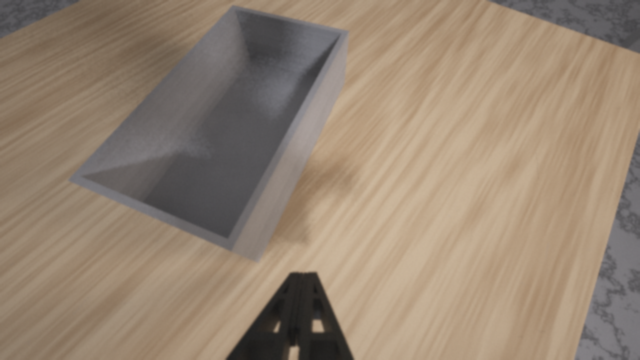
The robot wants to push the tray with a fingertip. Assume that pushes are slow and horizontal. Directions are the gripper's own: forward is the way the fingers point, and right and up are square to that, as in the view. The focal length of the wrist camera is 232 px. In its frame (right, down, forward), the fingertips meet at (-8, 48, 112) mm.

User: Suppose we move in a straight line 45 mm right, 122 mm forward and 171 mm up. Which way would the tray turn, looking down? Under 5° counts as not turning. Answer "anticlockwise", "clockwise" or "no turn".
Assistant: no turn

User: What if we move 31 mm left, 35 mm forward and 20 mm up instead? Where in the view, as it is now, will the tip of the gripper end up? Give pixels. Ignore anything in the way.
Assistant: (257, 216)
